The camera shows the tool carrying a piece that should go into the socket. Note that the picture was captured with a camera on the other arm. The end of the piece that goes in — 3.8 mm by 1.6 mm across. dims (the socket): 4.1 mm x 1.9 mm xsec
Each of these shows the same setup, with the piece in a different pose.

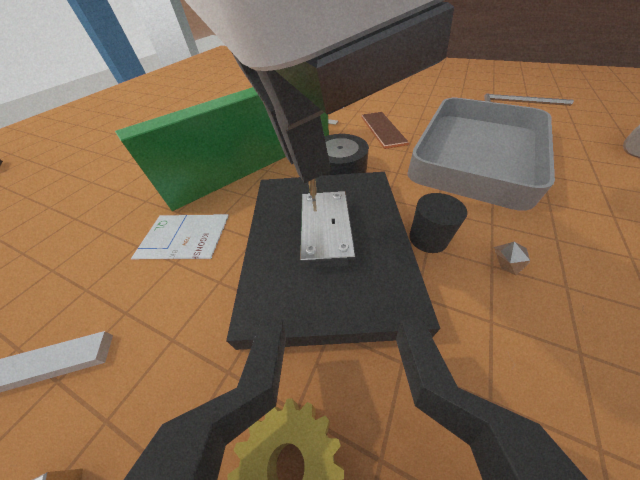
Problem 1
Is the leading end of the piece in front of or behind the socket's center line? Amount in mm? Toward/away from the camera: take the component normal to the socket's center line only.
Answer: 0 mm

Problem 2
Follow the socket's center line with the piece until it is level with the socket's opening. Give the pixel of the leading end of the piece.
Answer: [316, 222]

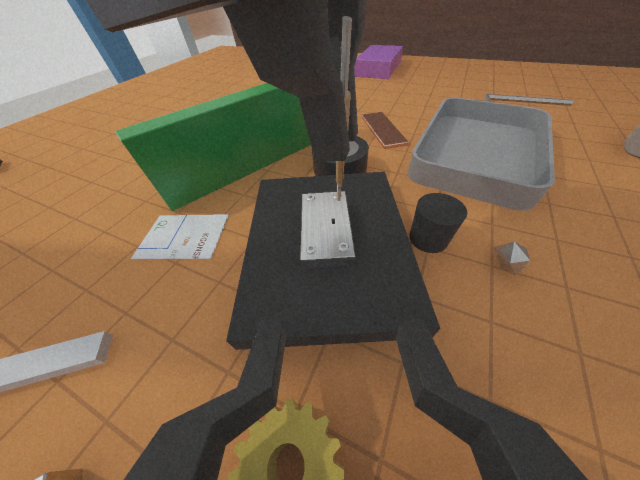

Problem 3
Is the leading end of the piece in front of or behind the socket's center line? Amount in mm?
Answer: 0 mm

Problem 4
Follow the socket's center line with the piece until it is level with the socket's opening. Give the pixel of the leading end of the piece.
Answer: [338, 220]

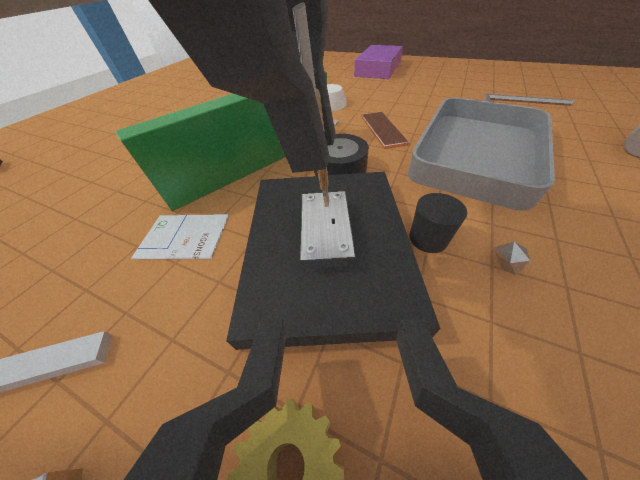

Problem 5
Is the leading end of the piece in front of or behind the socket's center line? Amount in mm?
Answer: 9 mm in front

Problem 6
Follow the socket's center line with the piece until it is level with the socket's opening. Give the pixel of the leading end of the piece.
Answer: [328, 233]

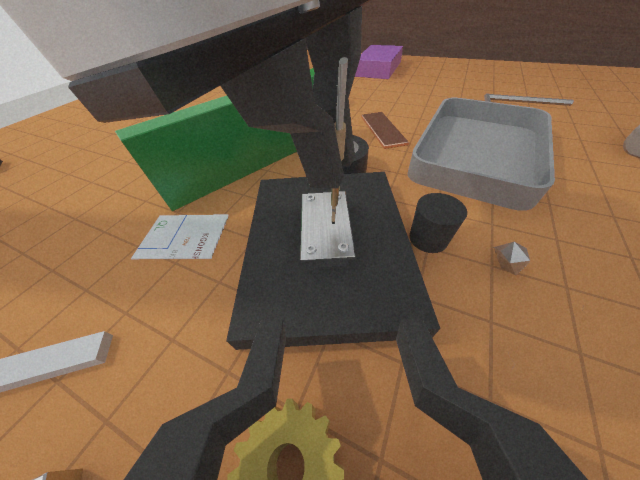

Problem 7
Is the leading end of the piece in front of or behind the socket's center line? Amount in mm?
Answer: 6 mm in front

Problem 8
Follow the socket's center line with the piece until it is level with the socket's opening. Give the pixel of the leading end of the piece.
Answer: [333, 228]

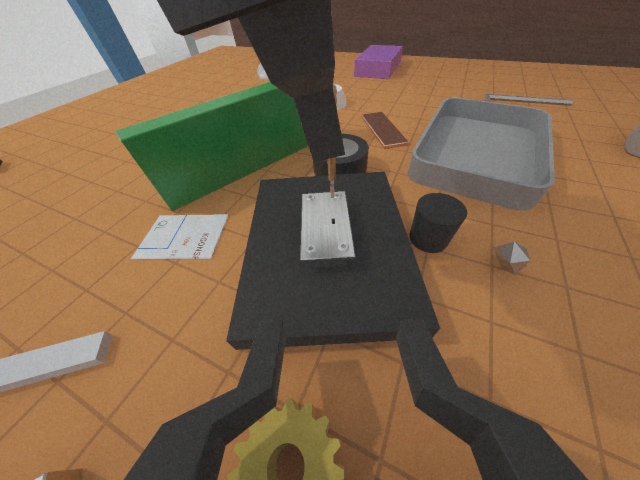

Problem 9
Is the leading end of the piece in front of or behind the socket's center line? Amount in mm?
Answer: 0 mm

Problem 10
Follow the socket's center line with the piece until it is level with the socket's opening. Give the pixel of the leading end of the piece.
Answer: [333, 221]

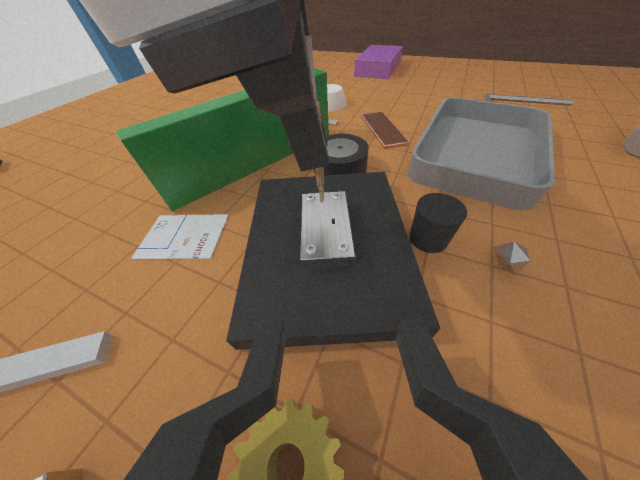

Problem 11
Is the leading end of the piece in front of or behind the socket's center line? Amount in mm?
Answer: 5 mm behind

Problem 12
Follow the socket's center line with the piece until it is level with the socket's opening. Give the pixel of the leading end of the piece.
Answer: [323, 215]

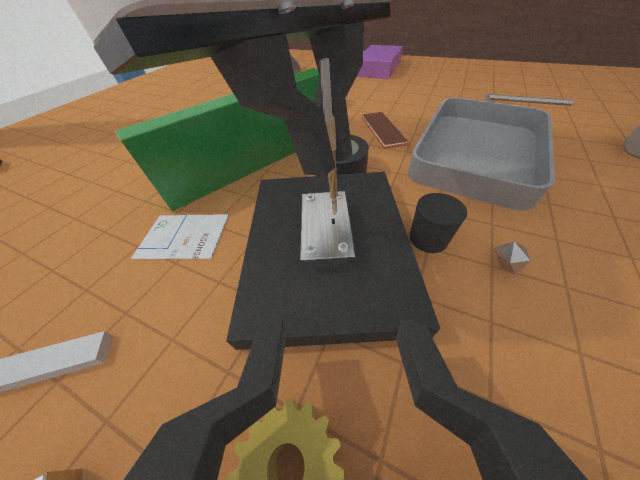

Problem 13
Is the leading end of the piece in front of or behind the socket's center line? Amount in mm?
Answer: 2 mm behind

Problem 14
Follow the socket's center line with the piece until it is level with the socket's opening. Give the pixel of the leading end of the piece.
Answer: [335, 219]

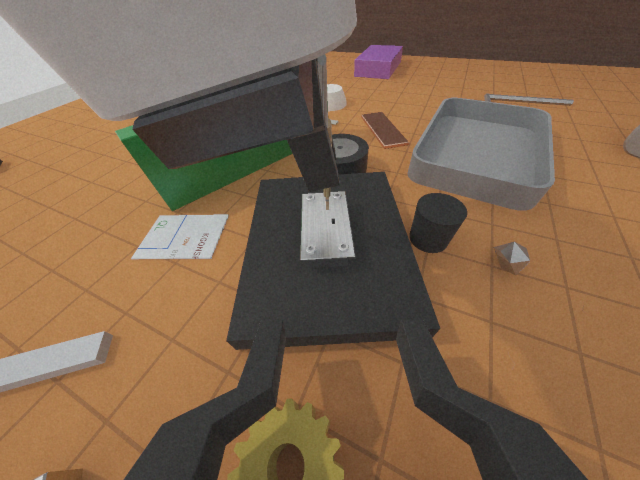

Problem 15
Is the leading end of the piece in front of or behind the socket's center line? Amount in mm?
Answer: 0 mm

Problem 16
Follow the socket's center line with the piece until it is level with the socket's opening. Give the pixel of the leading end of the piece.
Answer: [328, 221]
